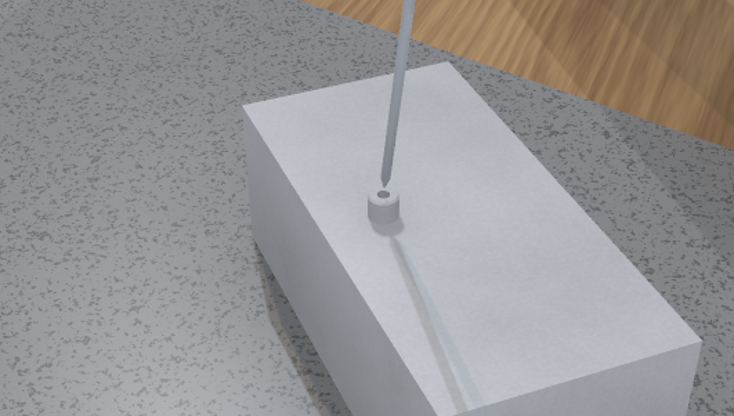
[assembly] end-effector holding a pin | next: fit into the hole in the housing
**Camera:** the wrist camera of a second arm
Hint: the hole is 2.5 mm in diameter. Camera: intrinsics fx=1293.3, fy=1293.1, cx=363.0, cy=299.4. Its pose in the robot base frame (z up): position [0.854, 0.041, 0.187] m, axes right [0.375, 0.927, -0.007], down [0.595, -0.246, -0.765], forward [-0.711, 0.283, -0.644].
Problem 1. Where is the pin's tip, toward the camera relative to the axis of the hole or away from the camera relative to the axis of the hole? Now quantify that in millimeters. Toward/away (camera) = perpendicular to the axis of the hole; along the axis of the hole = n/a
0 mm
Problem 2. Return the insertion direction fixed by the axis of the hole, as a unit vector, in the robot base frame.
[0.00, 0.00, -1.00]
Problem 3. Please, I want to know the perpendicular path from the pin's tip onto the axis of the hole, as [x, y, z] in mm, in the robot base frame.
[-0.4, 0.0, 0.0]
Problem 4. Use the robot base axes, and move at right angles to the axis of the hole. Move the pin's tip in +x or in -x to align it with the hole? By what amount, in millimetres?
0 mm
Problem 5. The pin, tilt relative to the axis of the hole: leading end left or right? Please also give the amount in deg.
5 degrees left
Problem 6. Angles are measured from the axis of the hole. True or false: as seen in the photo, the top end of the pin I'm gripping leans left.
False
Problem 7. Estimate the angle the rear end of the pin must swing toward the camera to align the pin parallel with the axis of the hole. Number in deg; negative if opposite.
-15
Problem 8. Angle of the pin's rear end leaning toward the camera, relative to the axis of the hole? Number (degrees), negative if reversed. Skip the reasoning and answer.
15
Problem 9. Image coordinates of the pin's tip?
(384, 187)
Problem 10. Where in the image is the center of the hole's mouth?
(383, 194)
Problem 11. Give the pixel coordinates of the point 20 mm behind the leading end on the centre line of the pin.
(393, 115)
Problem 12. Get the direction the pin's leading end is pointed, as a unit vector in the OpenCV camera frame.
[-0.07, 0.57, 0.82]
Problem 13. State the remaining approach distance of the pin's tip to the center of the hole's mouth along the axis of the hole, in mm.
2 mm
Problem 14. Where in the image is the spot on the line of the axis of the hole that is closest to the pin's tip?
(383, 186)
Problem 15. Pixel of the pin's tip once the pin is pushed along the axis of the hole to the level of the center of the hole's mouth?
(384, 195)
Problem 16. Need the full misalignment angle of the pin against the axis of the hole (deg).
16
